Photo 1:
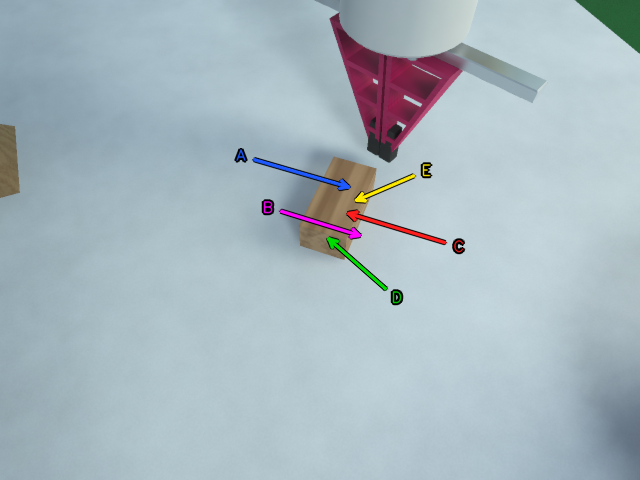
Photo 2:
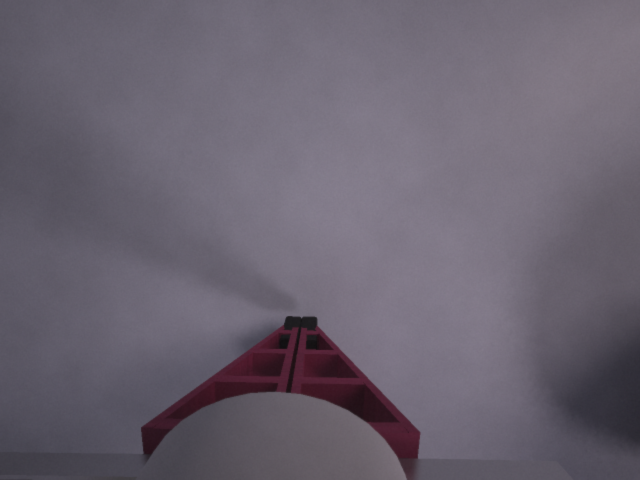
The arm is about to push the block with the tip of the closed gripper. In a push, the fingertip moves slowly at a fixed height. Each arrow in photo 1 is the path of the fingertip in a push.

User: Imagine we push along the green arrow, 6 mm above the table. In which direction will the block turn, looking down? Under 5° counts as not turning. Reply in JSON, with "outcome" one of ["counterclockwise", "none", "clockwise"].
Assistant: {"outcome": "clockwise"}

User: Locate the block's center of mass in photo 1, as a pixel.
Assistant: (338, 206)
